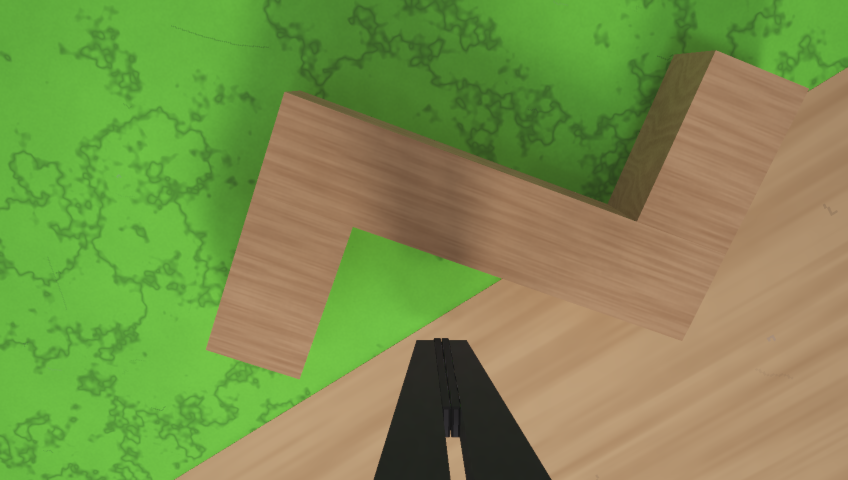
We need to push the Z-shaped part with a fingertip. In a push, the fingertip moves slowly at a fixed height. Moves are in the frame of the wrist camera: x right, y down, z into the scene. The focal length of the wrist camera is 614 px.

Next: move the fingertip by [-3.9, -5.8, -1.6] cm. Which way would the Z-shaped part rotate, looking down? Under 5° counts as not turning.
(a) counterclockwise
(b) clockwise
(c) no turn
b

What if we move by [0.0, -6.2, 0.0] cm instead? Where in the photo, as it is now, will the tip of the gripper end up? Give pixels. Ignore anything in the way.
[440, 114]

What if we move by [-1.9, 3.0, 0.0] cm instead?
[369, 465]

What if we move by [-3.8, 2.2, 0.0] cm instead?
[295, 435]

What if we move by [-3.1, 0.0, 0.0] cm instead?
[323, 350]
